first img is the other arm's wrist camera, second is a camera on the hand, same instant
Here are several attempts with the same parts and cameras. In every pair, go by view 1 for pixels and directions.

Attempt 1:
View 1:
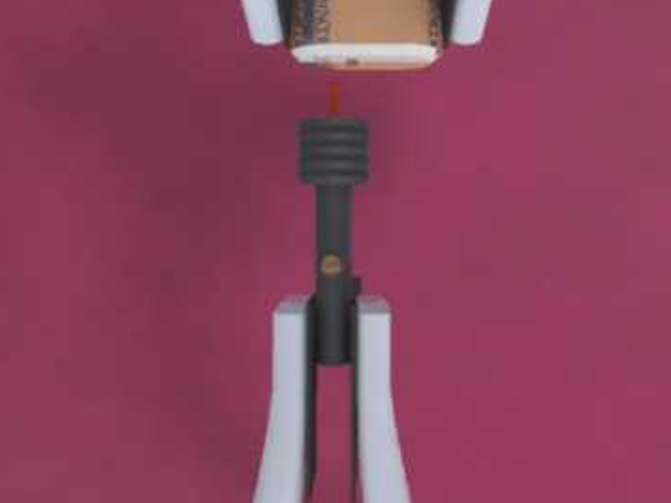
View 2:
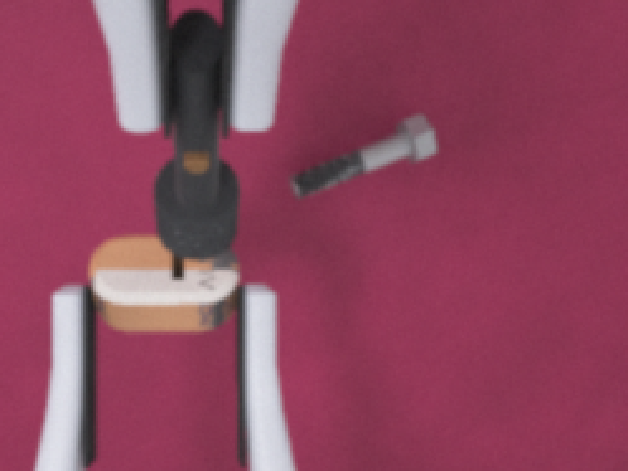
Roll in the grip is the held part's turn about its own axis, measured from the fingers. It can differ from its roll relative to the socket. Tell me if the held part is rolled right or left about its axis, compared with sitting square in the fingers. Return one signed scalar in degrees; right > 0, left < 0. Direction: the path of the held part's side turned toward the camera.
0

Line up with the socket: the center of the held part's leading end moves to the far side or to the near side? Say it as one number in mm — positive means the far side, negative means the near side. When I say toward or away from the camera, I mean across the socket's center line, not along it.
-2.2

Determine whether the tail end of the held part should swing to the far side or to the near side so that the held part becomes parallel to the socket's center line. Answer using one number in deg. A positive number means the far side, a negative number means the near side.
0
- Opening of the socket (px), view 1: (352, 62)
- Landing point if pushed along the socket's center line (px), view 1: (333, 65)
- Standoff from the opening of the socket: 4.1 mm

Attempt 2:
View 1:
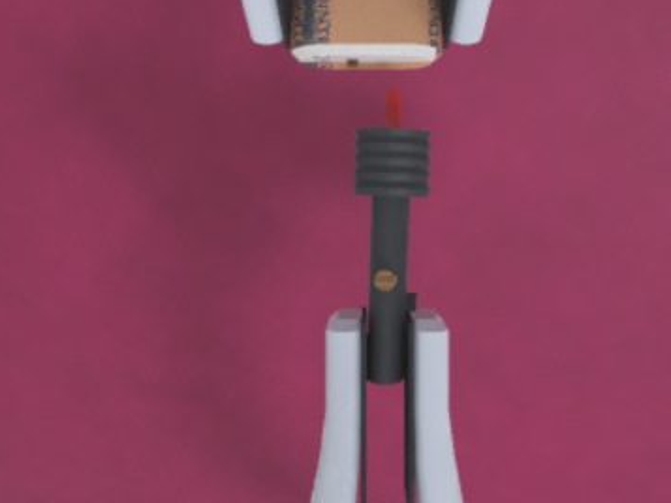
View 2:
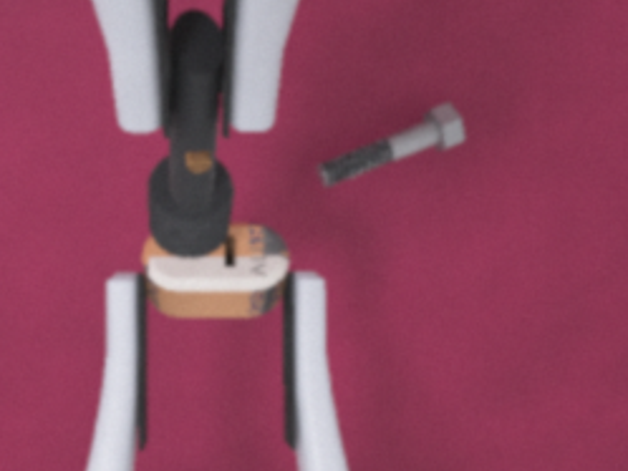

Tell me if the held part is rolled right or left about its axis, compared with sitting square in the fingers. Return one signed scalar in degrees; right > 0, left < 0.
-8

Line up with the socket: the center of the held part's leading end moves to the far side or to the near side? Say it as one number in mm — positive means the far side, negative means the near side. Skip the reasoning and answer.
1.7

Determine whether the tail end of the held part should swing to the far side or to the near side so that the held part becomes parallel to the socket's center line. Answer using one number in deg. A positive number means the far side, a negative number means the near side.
0
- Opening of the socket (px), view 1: (352, 62)
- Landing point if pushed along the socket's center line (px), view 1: (394, 61)
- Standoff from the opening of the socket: 6.7 mm

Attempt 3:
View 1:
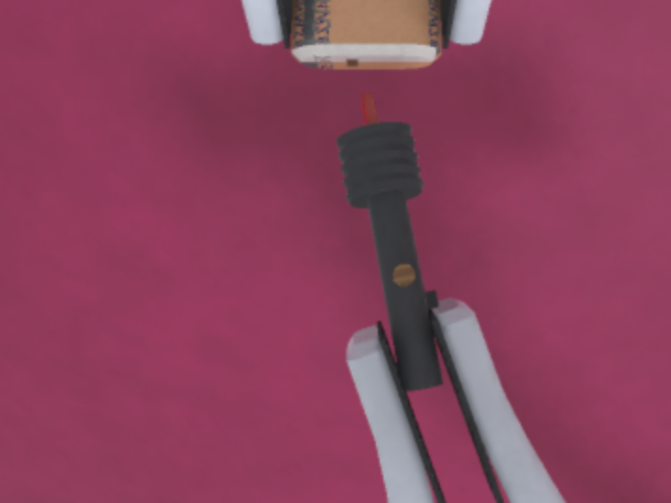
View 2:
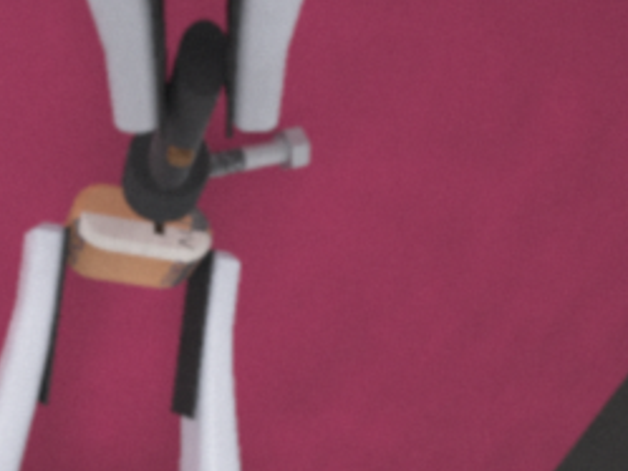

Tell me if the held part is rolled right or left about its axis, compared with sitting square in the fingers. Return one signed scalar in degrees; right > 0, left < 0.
4

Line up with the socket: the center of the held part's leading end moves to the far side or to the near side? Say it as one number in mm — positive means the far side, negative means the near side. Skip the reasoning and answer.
-0.1

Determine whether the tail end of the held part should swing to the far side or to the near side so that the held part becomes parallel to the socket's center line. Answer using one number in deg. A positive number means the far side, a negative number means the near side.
13
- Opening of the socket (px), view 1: (352, 62)
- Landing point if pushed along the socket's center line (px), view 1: (366, 63)
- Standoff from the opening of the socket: 8.0 mm

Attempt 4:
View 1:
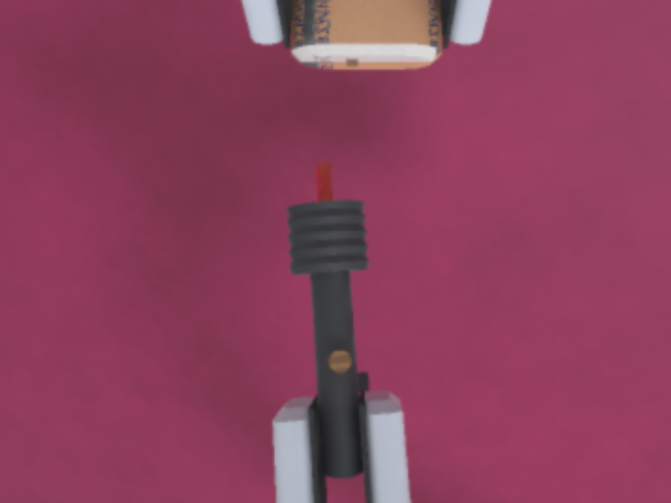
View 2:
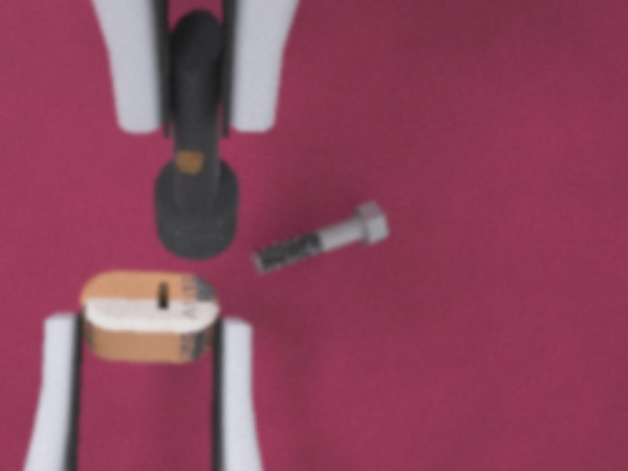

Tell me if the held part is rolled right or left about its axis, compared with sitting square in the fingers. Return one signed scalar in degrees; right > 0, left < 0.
10

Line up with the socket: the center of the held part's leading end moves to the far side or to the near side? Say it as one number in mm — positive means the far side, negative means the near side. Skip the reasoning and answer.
2.4

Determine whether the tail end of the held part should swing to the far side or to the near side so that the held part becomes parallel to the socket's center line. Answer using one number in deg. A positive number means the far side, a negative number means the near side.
8
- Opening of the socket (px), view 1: (352, 62)
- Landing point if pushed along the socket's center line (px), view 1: (323, 60)
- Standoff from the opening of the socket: 22.9 mm

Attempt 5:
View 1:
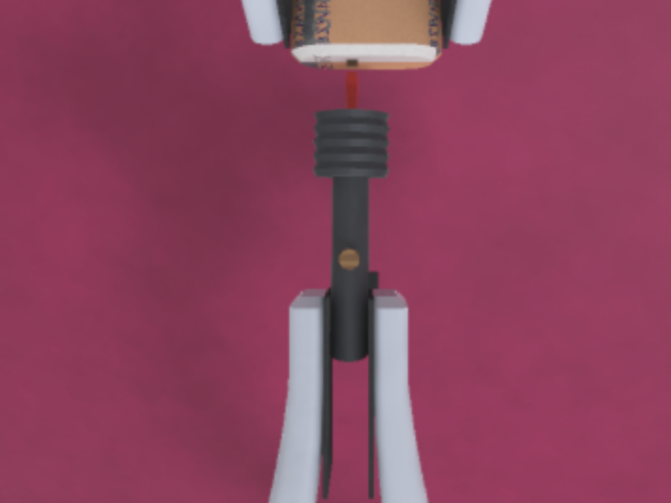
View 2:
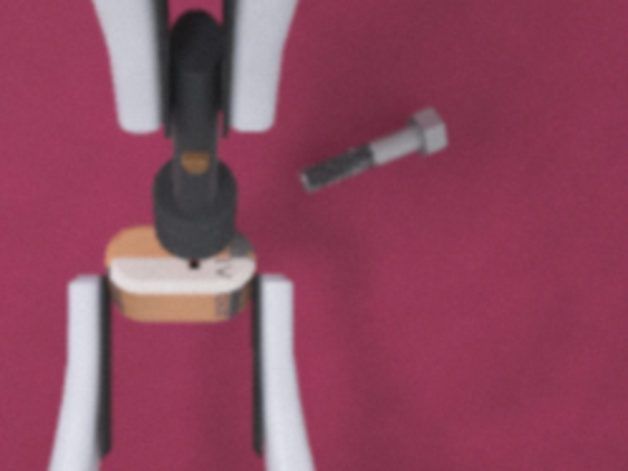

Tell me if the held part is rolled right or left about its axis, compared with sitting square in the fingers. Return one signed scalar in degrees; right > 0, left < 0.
0

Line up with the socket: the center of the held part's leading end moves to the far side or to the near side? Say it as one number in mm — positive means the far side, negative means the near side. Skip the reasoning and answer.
0.0

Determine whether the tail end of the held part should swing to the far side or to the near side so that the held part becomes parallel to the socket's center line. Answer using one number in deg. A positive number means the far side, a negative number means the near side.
0
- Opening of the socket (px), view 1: (352, 62)
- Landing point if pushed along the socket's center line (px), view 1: (352, 63)
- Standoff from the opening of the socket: 2.5 mm

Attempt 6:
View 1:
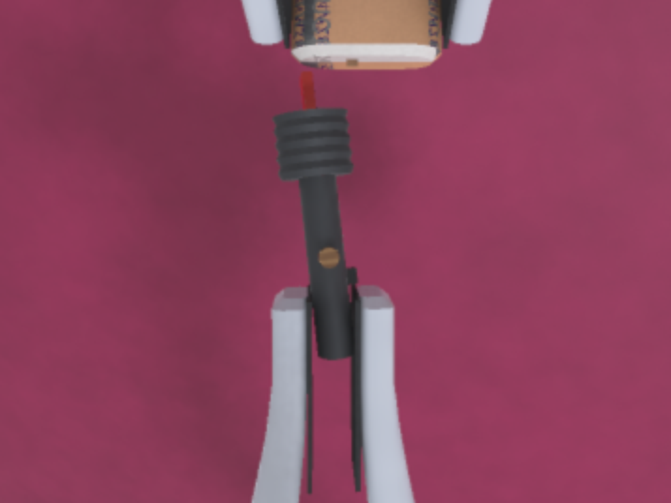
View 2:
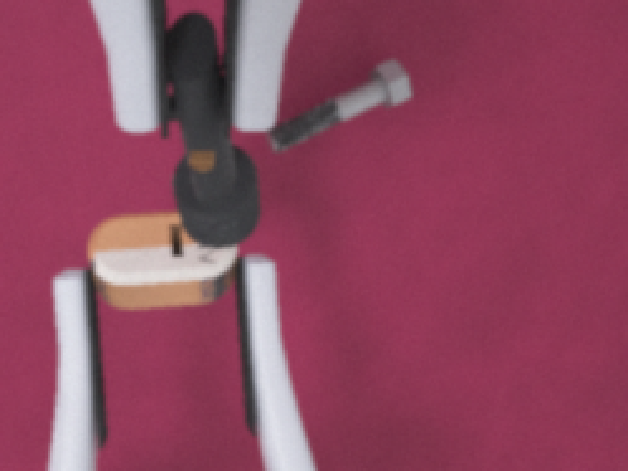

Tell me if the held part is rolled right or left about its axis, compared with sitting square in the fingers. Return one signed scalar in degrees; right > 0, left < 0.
5

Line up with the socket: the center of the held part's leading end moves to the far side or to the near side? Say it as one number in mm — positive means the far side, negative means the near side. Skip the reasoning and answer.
-0.8
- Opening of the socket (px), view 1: (352, 62)
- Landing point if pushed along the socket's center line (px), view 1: (305, 63)
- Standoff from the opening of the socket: 2.6 mm
